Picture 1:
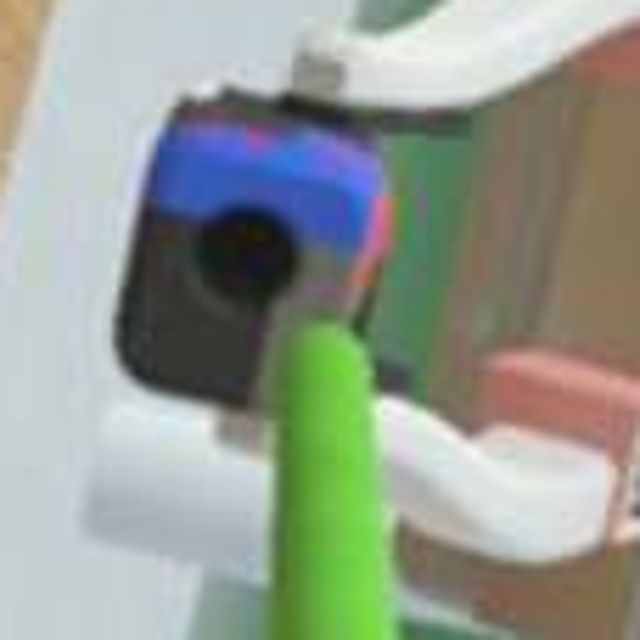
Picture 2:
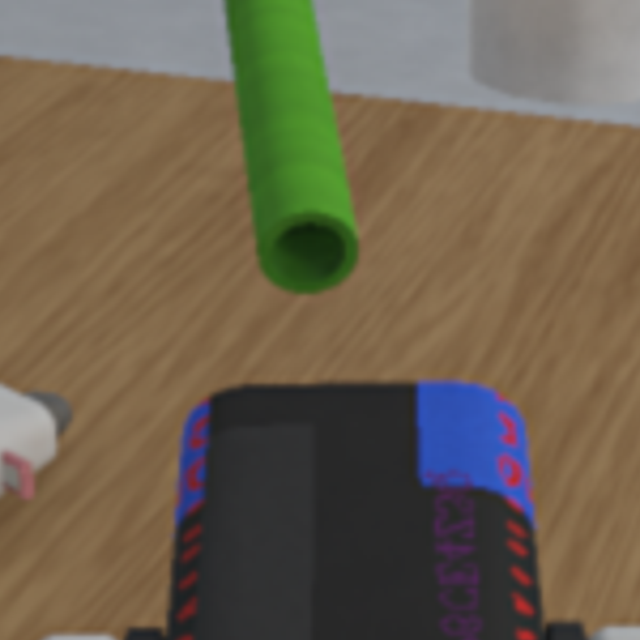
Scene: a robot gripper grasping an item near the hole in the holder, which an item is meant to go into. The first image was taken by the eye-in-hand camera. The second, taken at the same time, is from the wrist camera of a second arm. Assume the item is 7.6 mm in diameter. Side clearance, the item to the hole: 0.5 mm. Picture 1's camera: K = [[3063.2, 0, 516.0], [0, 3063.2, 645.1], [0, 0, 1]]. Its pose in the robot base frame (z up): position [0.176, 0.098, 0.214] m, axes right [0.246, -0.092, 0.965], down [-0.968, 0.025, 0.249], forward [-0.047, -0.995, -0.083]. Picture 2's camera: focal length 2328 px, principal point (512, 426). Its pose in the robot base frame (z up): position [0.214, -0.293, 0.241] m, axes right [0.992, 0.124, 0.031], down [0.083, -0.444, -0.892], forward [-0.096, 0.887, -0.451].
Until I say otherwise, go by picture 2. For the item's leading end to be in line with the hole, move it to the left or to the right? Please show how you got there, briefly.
Tip at (308, 253), hole at (379, 486)
Gap along the axis ≈ 18.1 mm
Pushed straight in, it lands at (305, 406)
Its miss has a component of 73.7 px to the left
Scale that way ≈ 14.57 px/mm
Offset = 73.7 / 14.57 = 5.1 mm
Final answer: Right
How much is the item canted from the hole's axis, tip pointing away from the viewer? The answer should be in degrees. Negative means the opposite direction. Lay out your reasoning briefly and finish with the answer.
Tip at (308, 253)
30 mm back along its center line: (274, 41)
If it were straight, that would be at (312, 49)
The difference has a component of 8.7 px toward the viewer
At about 10.53 px/mm, that's 8.7 / 10.53 = 0.8 mm
Its rear end leans asin(0.8 / 30) = 2° that way, so its tip points away from the viewer
Final answer: 2
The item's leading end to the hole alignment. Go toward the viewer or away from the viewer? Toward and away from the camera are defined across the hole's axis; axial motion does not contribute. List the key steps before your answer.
Tip at (308, 253), hole at (379, 486)
Gap along the axis ≈ 18.1 mm
Pushed straight in, it lands at (305, 406)
Its miss has a component of 80.8 px toward the viewer
Scale that way ≈ 11.21 px/mm
Offset = 80.8 / 11.21 = 7.2 mm
Final answer: Away
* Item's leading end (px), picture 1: (321, 372)
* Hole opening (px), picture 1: (246, 257)
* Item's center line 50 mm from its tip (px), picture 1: (331, 592)
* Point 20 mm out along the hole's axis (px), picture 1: (242, 291)
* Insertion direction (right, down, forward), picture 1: [-0.07, -0.25, 0.96]
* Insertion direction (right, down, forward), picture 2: [0.06, 0.63, -0.78]
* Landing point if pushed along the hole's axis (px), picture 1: (319, 335)
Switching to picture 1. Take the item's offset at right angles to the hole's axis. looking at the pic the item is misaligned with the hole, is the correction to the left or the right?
to the left
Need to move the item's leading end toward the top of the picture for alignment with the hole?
Yes
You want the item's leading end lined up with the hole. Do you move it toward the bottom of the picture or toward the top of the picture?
Up
